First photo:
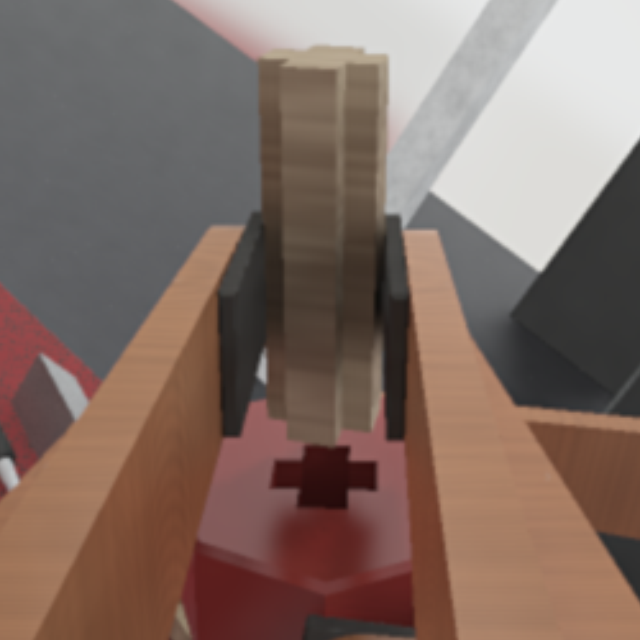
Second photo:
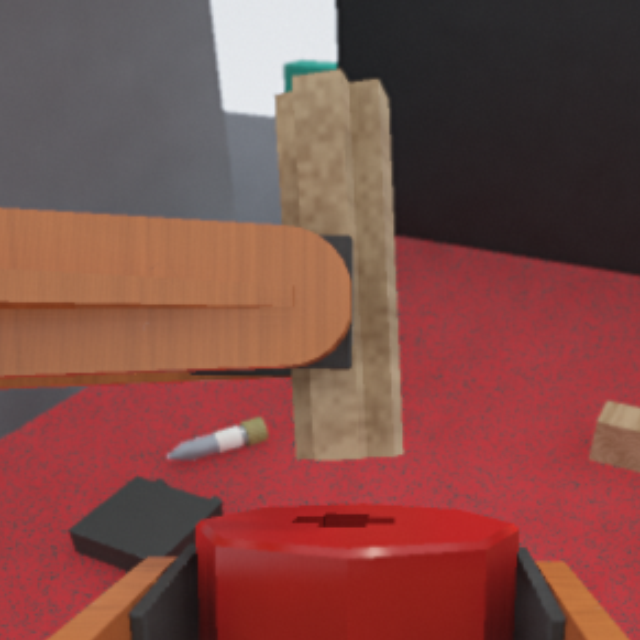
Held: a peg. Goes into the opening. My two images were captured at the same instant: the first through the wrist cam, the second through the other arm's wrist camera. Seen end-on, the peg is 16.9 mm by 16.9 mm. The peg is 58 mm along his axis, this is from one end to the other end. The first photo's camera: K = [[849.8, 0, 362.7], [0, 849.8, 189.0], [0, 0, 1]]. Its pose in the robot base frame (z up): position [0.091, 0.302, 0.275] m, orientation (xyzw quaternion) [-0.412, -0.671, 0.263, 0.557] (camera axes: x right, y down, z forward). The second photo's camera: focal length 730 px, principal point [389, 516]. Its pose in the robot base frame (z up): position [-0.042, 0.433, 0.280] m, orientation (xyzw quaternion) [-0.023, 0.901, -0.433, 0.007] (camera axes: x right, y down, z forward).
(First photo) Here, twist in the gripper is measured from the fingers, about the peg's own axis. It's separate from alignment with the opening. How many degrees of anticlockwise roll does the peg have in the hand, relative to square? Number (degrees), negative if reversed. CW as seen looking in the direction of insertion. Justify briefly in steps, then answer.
Across its tip, its midline runs from [274, 405] to [376, 419]
Square in the fingers, that would run from [272, 411] to [377, 413]
So it's rolled about 12° clockwise
Answer: -12
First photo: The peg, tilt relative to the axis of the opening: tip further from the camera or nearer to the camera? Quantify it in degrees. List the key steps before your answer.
Tip at [324, 412]
50 mm back along its center line: [324, 109]
If it were straight, that would be at [326, 105]
The difference has a component of 3.7 px nearer to the camera
At about 1.33 px/mm, that's 3.7 / 1.33 = 2.8 mm
Its tail end leans asin(2.8 / 50) = 3° that way, so its tip points further from the camera
Answer: Further, 3 degrees
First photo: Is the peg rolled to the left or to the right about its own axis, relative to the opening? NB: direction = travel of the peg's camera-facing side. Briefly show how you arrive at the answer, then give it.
Across its tip, its midline runs from [274, 405] to [376, 419]
Matched to the opening, that would run from [272, 411] to [377, 413]
So it's rolled about 12° to the left
Answer: Left
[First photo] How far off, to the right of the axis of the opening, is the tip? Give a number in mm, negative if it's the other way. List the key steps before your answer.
Tip at [324, 412], opening at [324, 474]
Gap along the axis ≈ 10.9 mm
Pushed straight in, it lands at [324, 470]
Its miss has a component of 0.4 px to the left
Scale that way ≈ 6.11 px/mm
Offset = 0.4 / 6.11 = 0.1 mm
Answer: -0.1
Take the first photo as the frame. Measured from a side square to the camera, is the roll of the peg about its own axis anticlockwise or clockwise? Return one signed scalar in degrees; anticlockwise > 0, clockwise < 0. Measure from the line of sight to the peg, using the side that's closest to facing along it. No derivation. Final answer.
-15
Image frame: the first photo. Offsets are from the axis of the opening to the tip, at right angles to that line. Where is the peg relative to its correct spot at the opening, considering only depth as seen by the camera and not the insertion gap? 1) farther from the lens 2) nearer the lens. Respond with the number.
1
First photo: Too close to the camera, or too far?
Too far.
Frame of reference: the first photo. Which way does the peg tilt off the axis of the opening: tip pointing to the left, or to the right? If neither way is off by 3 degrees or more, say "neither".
neither
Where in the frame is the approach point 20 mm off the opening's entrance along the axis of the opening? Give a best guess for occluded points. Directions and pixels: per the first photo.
[325, 364]
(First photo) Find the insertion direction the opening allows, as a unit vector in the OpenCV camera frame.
[-0.02, 0.96, 0.28]
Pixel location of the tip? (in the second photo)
[350, 456]
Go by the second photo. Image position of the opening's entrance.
[344, 520]
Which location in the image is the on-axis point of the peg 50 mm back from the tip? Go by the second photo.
[334, 146]
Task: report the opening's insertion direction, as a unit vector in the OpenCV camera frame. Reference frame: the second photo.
[-0.01, 0.99, 0.13]
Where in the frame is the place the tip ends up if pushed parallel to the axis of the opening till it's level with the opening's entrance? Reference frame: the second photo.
[350, 520]
